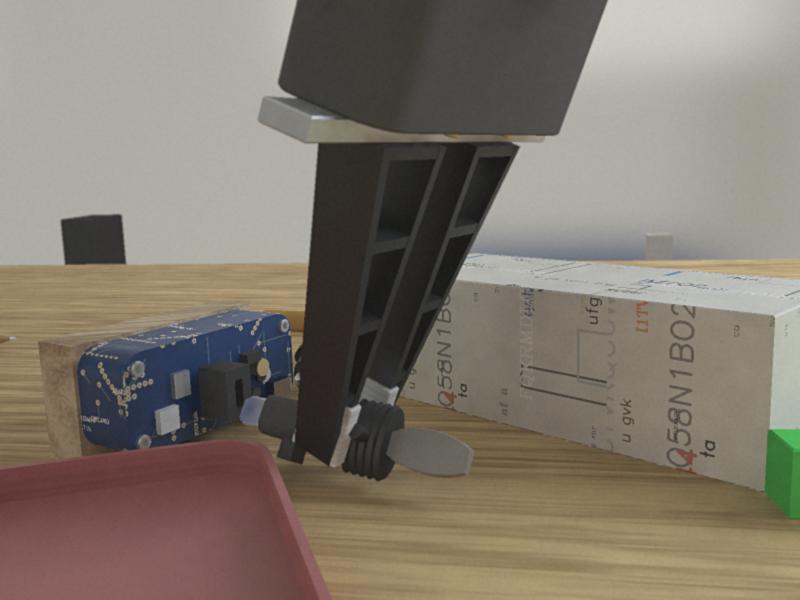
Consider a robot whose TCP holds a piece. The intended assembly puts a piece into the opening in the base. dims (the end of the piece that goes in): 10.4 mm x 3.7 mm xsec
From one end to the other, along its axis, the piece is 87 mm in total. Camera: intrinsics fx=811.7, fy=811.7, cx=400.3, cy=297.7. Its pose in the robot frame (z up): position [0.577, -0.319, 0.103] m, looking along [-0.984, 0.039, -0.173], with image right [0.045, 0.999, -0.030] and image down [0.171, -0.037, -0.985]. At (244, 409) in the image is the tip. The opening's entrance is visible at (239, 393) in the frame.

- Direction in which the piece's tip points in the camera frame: [-0.86, -0.11, 0.50]

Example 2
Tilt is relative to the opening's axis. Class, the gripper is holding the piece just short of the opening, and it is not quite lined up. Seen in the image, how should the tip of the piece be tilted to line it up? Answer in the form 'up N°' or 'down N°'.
down 2°

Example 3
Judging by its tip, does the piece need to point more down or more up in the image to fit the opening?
down

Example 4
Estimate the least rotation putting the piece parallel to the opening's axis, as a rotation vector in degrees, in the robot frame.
[2, -2, -1]

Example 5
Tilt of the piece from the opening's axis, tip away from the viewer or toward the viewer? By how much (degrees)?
Toward, 2°

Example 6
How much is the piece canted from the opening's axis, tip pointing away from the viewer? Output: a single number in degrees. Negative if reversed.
-2
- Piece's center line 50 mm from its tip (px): (364, 437)
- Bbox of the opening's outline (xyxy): [234, 378, 244, 408]

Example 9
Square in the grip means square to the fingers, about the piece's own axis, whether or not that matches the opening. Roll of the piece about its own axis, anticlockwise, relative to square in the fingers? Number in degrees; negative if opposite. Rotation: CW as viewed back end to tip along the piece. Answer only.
-31

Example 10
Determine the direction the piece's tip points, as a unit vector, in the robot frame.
[-0.55, -0.84, 0.05]
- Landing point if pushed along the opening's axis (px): (224, 405)

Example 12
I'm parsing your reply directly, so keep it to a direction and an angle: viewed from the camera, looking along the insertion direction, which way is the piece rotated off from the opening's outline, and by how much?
clockwise 30°

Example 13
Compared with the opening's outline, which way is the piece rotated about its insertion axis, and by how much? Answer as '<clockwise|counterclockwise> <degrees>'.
clockwise 30
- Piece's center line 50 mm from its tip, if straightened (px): (363, 430)

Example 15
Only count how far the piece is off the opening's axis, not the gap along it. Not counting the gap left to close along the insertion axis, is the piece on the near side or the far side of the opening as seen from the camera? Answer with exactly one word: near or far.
near

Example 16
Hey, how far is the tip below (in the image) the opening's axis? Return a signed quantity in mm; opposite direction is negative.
5.2
